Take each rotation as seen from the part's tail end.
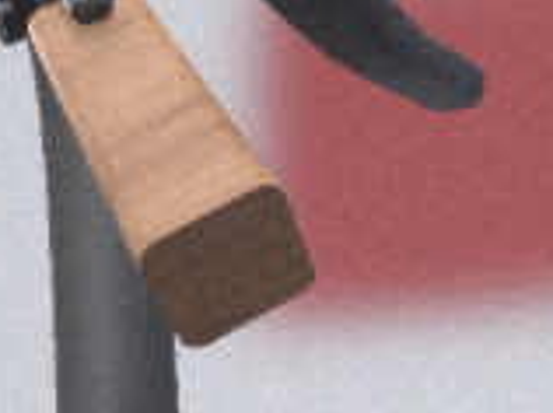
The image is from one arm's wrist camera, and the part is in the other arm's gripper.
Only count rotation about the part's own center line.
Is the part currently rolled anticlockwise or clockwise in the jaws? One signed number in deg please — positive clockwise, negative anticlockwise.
8.2
